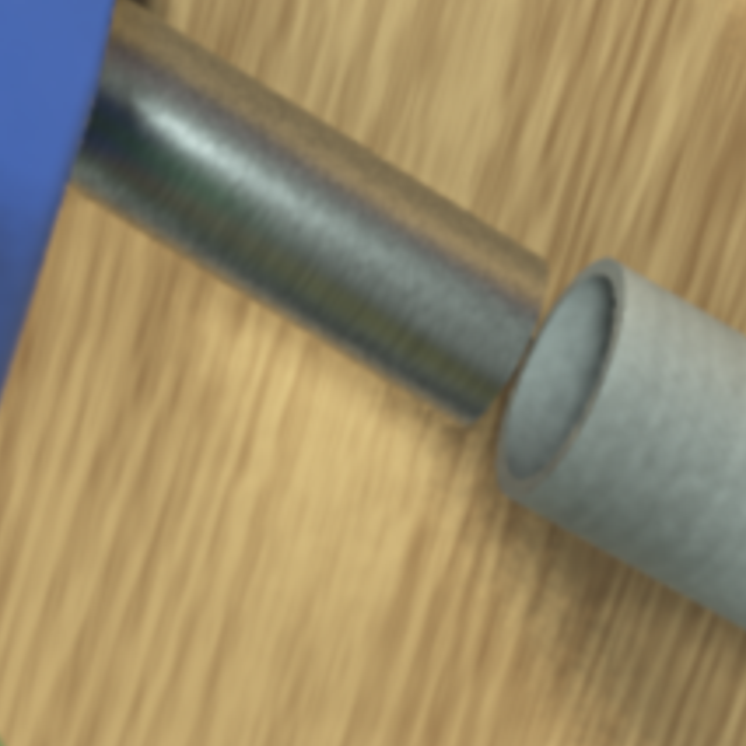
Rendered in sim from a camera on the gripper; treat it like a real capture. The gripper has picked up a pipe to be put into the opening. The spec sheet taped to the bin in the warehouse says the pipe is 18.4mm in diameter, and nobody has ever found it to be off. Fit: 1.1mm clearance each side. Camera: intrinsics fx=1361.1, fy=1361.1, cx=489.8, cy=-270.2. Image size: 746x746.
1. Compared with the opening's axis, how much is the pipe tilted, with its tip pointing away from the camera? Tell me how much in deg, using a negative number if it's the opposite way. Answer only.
-1

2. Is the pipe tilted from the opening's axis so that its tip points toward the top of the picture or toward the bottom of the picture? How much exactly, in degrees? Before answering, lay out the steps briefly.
Tip at (500, 339)
30 mm back along its center line: (255, 188)
If it were straight, that would be at (250, 197)
The difference has a component of 10.9 px toward the top of the picture
At about 10.46 px/mm, that's 10.9 / 10.46 = 1.0 mm
Its back end leans asin(1.0 / 30) = 2° that way, so its tip points toward the bottom of the picture
So: Down, 2°

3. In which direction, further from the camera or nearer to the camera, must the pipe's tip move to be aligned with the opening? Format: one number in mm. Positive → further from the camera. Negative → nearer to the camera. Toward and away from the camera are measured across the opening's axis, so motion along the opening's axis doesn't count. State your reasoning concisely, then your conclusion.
Tip at (500, 339), opening at (559, 372)
Gap along the axis ≈ 5.3 mm
Pushed straight in, it lands at (543, 364)
Its miss has a component of 18.0 px further from the camera
Scale that way ≈ 3.31 px/mm
Offset = 18.0 / 3.31 = 5.4 mm
So: -5.4

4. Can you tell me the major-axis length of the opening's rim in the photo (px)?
221 px

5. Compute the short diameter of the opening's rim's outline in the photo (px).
71 px

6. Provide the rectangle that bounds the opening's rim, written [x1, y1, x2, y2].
[505, 274, 615, 478]

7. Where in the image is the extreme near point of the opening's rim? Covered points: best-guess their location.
(592, 391)

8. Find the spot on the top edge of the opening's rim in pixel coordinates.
(603, 274)

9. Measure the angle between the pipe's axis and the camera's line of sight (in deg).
74°

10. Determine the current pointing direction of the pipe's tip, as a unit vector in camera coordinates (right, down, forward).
[0.84, 0.54, 0.06]
